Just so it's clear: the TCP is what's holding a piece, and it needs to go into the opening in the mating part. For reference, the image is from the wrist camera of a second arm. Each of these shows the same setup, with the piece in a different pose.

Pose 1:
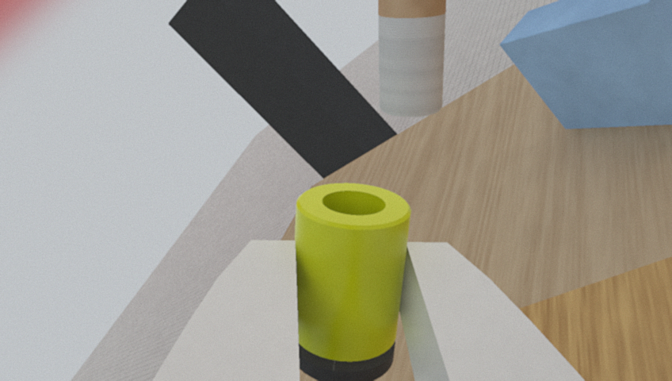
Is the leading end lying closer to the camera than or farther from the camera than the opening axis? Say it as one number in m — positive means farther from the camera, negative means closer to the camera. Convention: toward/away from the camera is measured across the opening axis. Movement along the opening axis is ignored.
0.005

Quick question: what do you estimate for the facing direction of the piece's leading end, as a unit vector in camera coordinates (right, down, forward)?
[0.04, 0.91, 0.42]

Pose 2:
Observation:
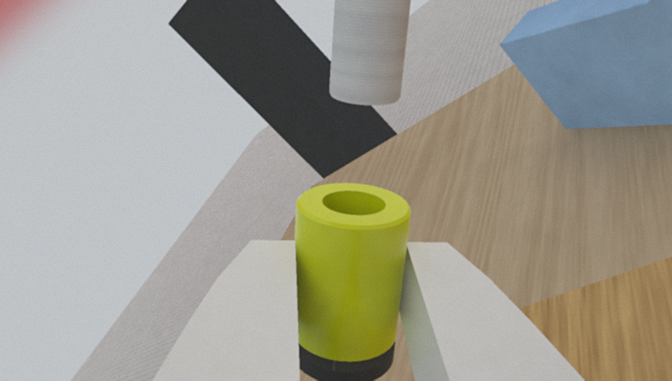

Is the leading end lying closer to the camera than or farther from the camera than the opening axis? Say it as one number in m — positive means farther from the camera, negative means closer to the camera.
-0.004

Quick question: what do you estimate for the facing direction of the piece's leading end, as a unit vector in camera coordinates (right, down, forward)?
[-0.06, 0.92, 0.39]

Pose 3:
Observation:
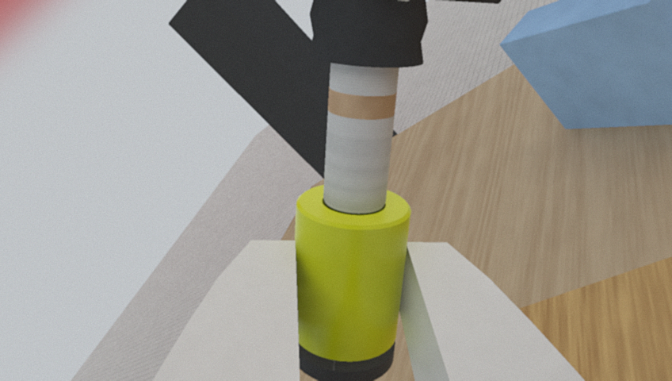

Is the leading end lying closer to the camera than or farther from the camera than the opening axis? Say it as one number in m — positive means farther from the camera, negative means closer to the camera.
0.000

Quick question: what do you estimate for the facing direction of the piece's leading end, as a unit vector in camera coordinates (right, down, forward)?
[-0.06, 0.93, 0.36]

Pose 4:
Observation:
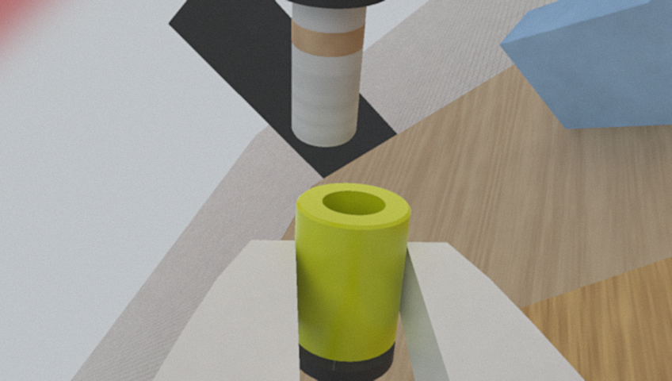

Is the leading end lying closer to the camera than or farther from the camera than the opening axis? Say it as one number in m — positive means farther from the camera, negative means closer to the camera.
0.002

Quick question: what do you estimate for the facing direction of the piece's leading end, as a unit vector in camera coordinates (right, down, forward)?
[-0.05, 0.77, 0.63]

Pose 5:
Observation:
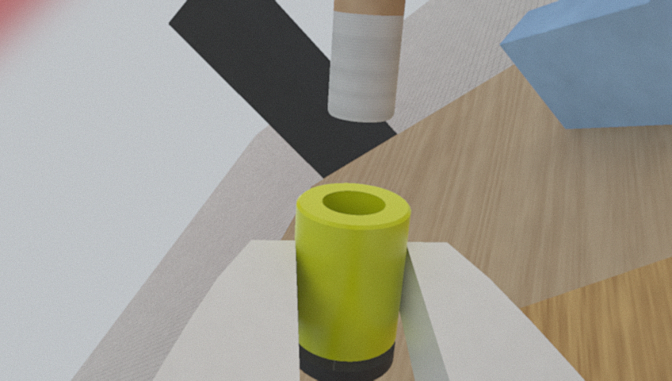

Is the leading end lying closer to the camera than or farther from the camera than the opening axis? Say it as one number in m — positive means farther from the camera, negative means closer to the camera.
0.000

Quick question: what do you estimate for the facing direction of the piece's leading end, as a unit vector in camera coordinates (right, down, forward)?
[-0.06, 0.93, 0.36]

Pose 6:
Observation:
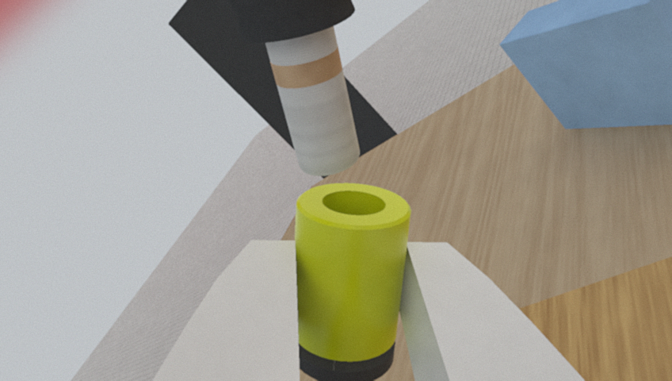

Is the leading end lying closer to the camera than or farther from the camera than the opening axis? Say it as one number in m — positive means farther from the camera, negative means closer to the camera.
0.002

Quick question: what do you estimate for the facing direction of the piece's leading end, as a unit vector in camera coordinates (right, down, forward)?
[0.20, 0.84, 0.51]
